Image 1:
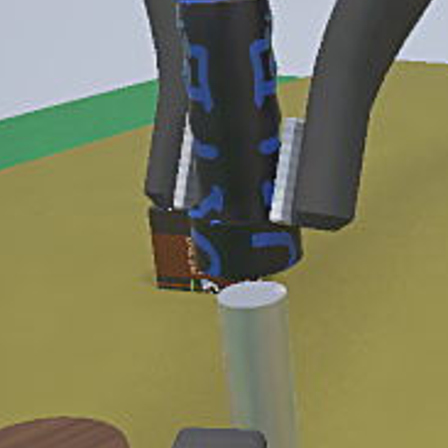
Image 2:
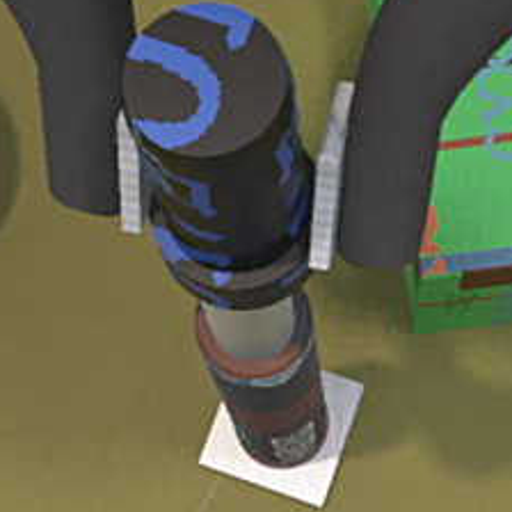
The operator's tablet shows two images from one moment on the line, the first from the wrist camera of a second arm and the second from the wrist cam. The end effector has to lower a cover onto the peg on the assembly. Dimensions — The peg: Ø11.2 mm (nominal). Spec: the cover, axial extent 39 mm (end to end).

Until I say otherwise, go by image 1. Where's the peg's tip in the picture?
(251, 293)

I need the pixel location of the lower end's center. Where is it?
(249, 259)

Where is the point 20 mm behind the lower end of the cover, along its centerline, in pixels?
(236, 131)

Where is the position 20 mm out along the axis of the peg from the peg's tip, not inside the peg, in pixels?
(239, 174)

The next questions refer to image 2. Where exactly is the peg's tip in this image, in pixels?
(216, 189)

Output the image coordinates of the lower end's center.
(243, 229)

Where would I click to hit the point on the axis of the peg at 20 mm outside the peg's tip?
(196, 121)

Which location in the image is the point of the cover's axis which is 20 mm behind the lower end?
(225, 162)

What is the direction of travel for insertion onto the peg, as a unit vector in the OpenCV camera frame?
[0.06, 0.29, 0.96]

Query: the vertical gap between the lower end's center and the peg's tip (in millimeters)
8.7 mm

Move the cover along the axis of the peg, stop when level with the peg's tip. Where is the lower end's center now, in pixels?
(249, 254)

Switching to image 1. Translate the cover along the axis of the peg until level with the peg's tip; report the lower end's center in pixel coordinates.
(254, 312)

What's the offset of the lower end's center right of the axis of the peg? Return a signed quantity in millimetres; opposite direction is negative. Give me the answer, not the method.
0.2

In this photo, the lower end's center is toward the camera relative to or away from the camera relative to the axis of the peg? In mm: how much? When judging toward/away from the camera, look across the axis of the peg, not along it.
toward, 7.8 mm

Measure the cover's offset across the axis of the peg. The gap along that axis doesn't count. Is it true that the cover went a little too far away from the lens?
No

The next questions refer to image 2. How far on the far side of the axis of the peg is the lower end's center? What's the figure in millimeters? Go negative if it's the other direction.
-7.6
